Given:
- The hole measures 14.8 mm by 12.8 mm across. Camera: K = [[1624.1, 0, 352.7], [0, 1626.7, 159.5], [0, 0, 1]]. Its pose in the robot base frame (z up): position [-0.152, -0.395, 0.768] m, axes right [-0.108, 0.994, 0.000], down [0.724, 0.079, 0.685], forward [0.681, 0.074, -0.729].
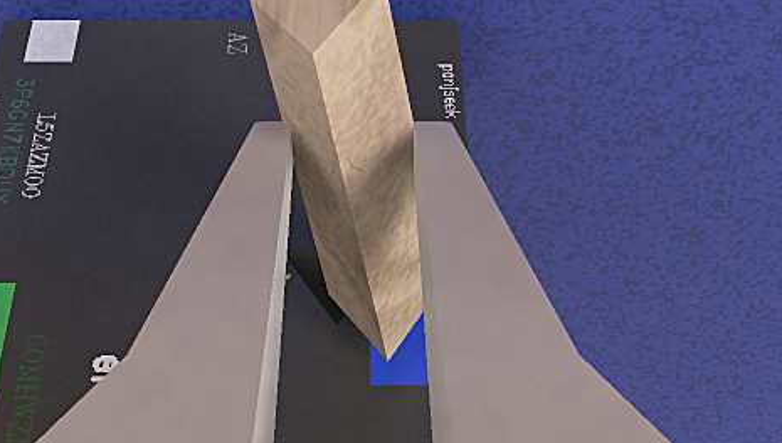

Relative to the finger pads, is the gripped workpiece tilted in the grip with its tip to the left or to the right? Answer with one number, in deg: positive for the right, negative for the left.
11
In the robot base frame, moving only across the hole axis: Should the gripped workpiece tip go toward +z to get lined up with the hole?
no
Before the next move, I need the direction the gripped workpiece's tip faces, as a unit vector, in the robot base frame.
[0.95, 0.29, 0.08]
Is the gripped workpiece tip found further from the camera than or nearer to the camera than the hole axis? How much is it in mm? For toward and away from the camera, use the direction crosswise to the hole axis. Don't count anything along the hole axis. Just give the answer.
nearer, 9 mm
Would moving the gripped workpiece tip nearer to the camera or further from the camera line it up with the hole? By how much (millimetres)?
further, 9 mm
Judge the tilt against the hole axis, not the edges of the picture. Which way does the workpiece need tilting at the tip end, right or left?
Left
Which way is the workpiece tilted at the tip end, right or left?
Right
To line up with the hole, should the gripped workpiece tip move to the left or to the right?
left
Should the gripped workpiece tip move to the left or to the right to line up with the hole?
left
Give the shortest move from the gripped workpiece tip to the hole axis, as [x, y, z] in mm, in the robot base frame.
[0.6, -6.0, -9.0]
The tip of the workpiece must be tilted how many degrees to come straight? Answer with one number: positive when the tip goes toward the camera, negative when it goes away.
-5°
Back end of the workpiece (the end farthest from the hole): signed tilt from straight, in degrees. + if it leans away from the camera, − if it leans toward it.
5°
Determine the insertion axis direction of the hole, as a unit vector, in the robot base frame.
[0.99, 0.11, 0.00]
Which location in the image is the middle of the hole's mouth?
[337, 273]
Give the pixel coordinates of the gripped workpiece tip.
[387, 311]
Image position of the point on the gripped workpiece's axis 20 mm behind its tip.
[356, 182]
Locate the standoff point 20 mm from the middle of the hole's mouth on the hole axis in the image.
[336, 156]
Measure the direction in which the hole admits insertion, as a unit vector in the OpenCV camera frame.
[0.00, 0.73, 0.68]
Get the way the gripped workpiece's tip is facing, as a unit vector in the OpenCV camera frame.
[0.18, 0.77, 0.61]
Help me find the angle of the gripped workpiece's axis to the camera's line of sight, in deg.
47 degrees
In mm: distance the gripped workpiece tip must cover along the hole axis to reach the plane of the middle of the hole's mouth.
3 mm
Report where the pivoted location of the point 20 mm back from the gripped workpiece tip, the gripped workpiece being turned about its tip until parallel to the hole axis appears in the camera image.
[390, 190]
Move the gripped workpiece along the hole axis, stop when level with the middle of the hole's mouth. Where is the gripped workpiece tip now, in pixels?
[387, 328]
